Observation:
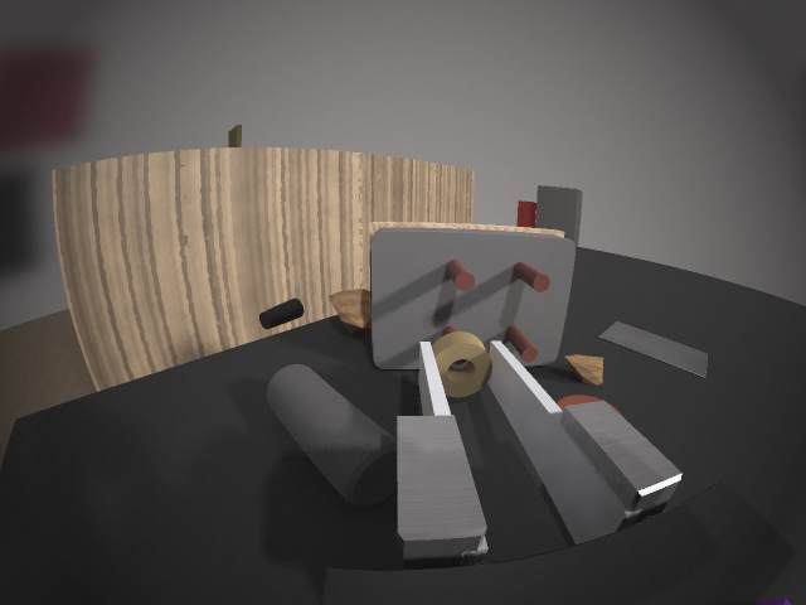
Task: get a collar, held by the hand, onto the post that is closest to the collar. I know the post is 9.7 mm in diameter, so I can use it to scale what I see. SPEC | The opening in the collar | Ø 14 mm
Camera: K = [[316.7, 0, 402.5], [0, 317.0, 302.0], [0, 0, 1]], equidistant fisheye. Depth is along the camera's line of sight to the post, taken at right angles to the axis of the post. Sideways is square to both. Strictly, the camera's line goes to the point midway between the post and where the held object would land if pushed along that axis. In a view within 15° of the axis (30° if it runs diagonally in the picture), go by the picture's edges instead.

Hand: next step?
It's lined up and straight, so push it straight on.
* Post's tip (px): [459, 356]
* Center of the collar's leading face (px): [457, 358]
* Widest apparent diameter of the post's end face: 18 px
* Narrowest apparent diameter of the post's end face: 16 px
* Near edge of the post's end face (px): [456, 349]
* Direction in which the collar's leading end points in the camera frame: [-0.02, -0.32, 0.95]
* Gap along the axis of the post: 0 mm
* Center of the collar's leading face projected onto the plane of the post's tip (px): [456, 358]
